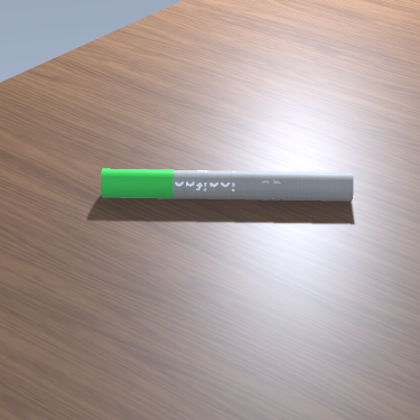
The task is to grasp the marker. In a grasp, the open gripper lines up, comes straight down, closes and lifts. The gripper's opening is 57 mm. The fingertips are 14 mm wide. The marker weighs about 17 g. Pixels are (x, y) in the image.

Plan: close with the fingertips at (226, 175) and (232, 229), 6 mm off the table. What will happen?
It's held firmly, and lifts cleanly.
